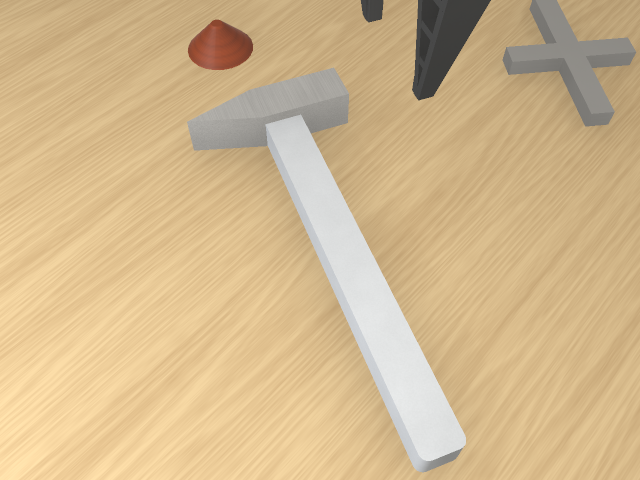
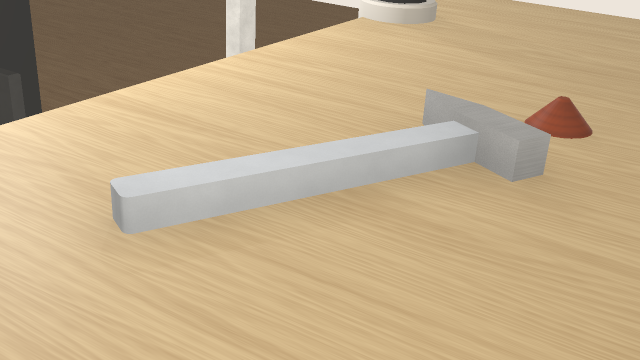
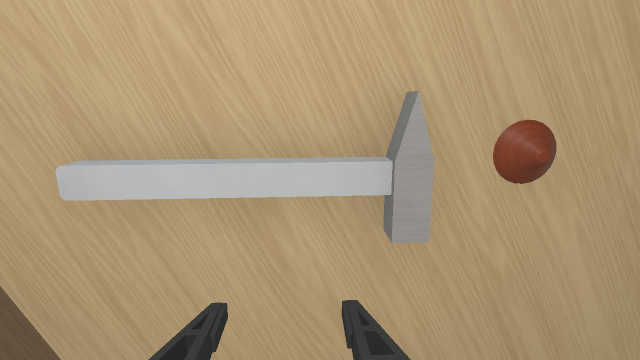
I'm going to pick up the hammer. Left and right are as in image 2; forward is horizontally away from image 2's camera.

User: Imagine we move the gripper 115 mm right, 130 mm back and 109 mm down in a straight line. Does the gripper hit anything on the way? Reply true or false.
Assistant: true
